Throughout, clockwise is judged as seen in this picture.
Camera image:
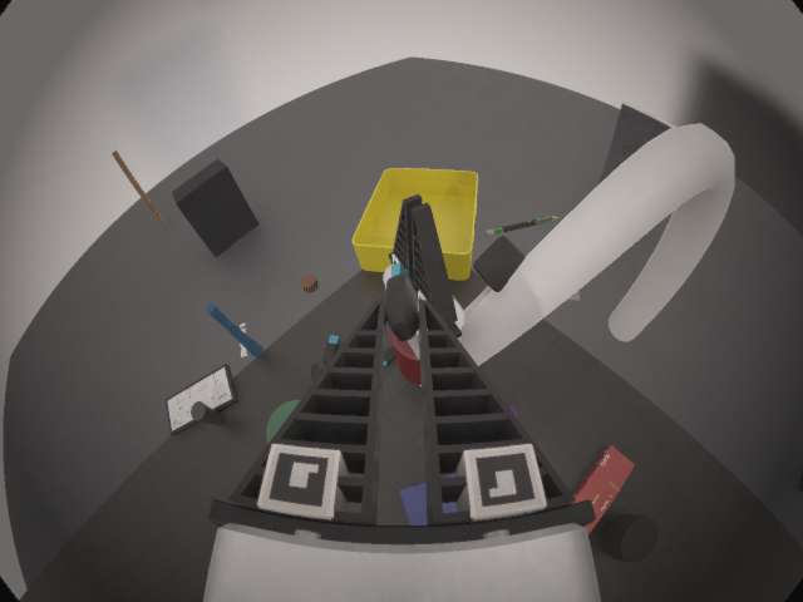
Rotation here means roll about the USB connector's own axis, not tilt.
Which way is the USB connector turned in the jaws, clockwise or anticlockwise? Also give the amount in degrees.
anticlockwise, 27 degrees

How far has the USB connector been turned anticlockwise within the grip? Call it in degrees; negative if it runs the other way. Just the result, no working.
+27
